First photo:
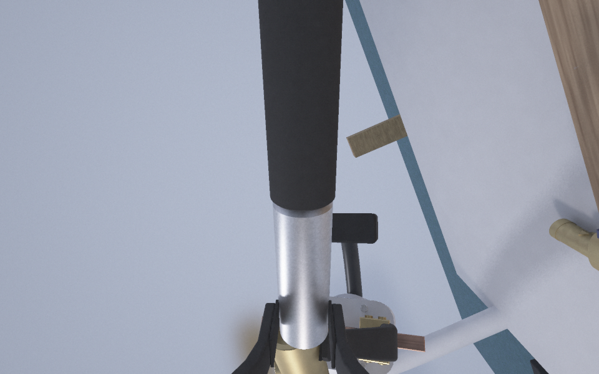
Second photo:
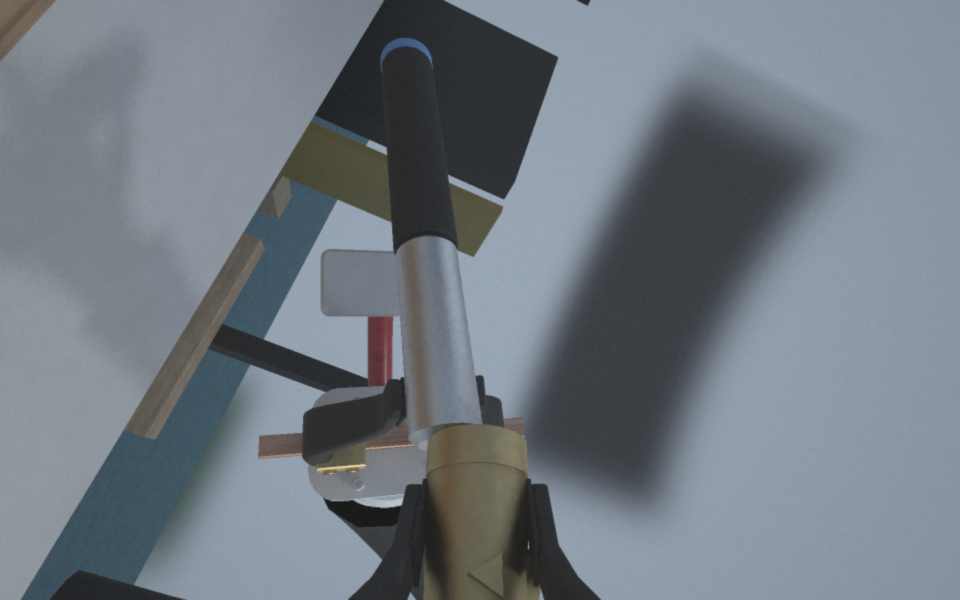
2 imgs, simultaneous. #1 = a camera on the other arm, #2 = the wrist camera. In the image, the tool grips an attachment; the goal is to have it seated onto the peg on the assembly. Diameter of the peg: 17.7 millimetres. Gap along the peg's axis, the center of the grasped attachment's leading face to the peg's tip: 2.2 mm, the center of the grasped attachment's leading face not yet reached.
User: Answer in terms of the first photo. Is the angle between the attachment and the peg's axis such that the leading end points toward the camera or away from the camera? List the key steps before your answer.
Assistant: Leading end at [289, 322]
30 mm back along its center line: [303, 365]
If it were straight, that would be at [291, 372]
The difference has a component of 5.7 px away from the camera
At about 2.22 px/mm, that's 5.7 / 2.22 = 2.6 mm
Its back end leans asin(2.6 / 30) = 5° that way, so its leading end points toward the camera
Answer: toward
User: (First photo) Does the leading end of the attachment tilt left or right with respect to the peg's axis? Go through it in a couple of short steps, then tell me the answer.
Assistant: Leading end at [289, 322]
30 mm back along its center line: [303, 365]
If it were straight, that would be at [291, 372]
The difference has a component of 11.9 px right
At about 2.3 px/mm, that's 11.9 / 2.3 = 5.2 mm
Its back end leans asin(5.2 / 30) = 10° that way, so its leading end points left
Answer: left
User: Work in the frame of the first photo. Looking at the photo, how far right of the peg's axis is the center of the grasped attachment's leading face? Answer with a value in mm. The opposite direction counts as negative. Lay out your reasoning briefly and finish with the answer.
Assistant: Leading end at [289, 322], peg at [304, 331]
Gap along the axis ≈ 2.2 mm
Pushed straight on, it lands at [289, 318]
Its miss has a component of 14.1 px left
Scale that way ≈ 2.65 px/mm
Offset = 14.1 / 2.65 = 5.3 mm
Answer: -5.3
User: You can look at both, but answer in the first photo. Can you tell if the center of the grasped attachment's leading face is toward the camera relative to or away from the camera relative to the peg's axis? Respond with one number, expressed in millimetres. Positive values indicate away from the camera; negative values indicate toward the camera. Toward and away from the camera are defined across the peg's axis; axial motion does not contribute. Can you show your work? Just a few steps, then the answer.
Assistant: The first photo: leading end at [289, 322], peg at [304, 331]
The second photo: leading end at [477, 443], peg at [446, 442]
Let g be the gap along the axis, d the offset away from the first photo's camera, and s the offset to the right in the first photo
s ≈ -5.3 mm
In the first photo it looks -3.1 mm out along the axis: 0.63 g - 0.77 d - 0.03 s = -3.1
In the second photo it looks 1.1 mm out along the axis: 0.97 g - 0.23 d - 0.06 s = 1.1
Solving: g = 2.2 mm, d = 6.1 mm
Answer: 6.1
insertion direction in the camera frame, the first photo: [-0.01, -0.90, -0.43]
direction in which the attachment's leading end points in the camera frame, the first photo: [-0.18, -0.84, -0.50]
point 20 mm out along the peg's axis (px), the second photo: [457, 536]
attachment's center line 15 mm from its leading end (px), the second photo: [476, 514]
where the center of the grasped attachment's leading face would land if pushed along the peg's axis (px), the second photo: [475, 434]
